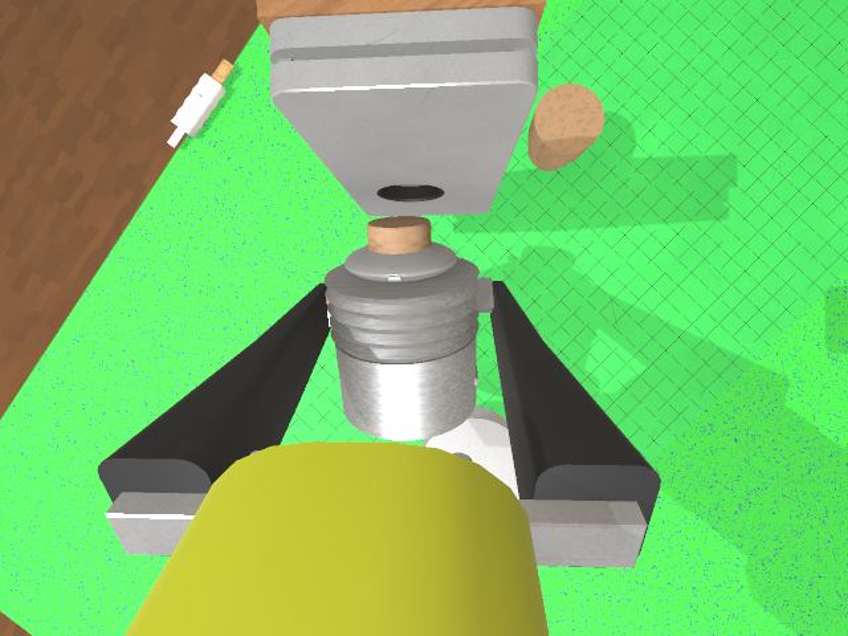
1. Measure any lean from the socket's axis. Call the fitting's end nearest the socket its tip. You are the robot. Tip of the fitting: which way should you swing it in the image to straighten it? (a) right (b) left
a

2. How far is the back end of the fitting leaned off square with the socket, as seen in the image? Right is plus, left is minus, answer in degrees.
3°

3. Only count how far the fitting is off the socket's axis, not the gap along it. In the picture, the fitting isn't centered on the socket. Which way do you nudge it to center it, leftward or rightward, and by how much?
Rightward, 4.6 mm

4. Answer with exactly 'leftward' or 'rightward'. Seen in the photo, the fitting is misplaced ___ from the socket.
leftward

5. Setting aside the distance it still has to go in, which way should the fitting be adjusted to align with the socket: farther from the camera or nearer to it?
Farther

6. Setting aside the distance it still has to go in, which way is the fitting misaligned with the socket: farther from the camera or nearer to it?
Nearer

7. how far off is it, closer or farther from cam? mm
closer, 10.0 mm

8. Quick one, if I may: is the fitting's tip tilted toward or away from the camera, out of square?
Toward

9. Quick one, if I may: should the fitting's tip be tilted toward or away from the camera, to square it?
Away

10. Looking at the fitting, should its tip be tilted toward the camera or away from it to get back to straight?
away
